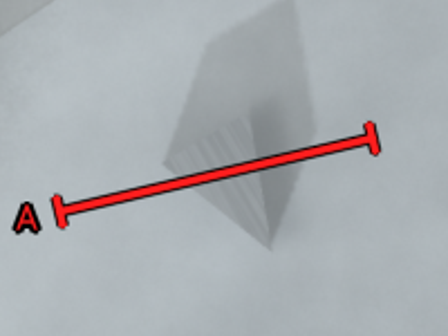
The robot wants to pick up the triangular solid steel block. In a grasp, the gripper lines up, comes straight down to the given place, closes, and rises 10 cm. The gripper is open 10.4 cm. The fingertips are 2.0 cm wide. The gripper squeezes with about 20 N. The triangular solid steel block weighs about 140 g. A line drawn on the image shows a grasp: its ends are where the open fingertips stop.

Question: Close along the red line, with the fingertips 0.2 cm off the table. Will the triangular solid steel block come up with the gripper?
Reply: Yes.
